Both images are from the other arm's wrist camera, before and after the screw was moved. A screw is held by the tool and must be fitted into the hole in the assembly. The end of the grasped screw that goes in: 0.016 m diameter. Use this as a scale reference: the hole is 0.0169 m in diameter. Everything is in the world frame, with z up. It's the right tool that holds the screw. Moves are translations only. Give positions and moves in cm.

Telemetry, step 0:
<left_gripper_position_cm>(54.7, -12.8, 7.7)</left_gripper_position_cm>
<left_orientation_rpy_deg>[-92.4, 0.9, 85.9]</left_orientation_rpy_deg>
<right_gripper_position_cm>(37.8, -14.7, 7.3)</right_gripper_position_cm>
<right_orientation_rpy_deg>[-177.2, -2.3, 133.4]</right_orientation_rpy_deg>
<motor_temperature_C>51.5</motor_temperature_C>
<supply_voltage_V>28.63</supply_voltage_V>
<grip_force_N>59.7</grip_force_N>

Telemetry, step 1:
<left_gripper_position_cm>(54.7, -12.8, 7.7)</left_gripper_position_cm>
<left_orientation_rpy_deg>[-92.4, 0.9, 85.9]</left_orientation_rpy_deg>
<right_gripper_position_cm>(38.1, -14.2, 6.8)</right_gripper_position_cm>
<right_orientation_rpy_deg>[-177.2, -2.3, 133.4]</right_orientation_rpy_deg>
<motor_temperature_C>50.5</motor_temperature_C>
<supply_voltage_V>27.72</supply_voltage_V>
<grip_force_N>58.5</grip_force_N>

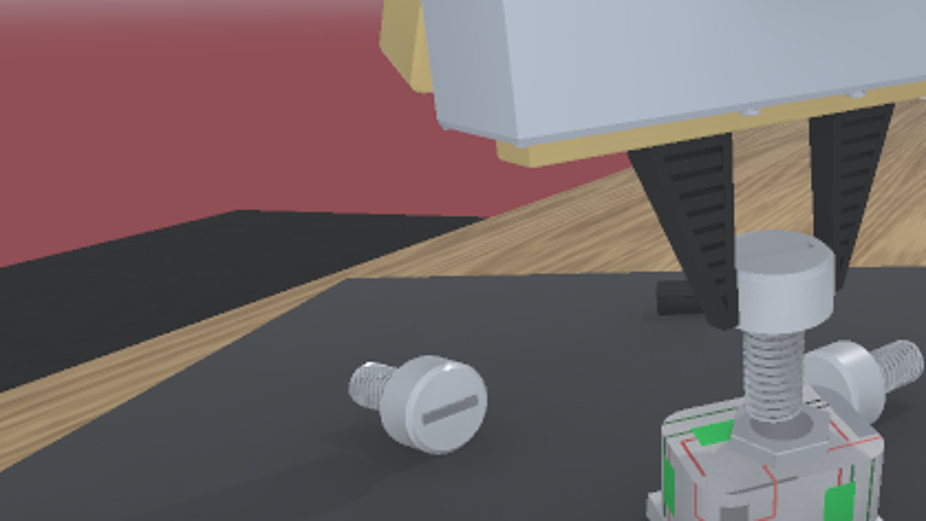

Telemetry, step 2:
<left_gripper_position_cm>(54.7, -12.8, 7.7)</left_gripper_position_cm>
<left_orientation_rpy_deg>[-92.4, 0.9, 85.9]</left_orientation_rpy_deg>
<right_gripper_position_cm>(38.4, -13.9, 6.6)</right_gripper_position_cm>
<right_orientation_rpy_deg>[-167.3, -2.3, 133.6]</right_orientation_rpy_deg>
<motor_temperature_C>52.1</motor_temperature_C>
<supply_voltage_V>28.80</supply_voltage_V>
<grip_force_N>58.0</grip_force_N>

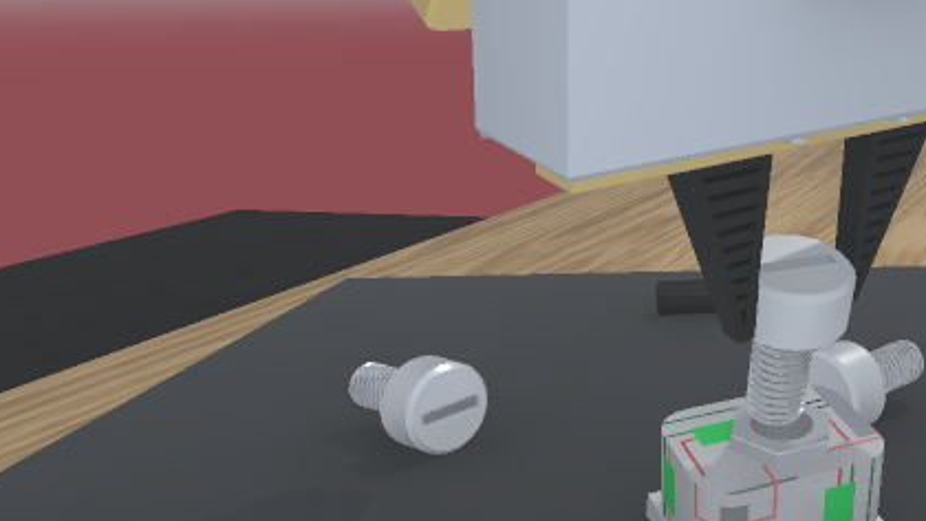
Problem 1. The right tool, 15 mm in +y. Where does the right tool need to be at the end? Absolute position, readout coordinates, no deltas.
(38.4, -12.4, 6.6)
